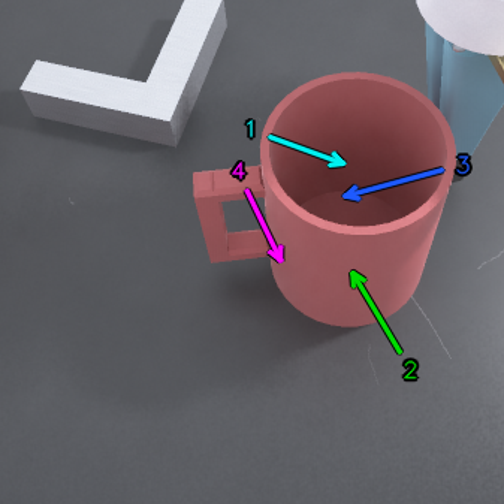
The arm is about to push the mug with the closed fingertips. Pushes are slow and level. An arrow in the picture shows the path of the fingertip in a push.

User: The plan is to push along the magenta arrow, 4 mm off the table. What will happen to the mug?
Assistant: It slides, and turns counterclockwise by about 30° (seen from above).
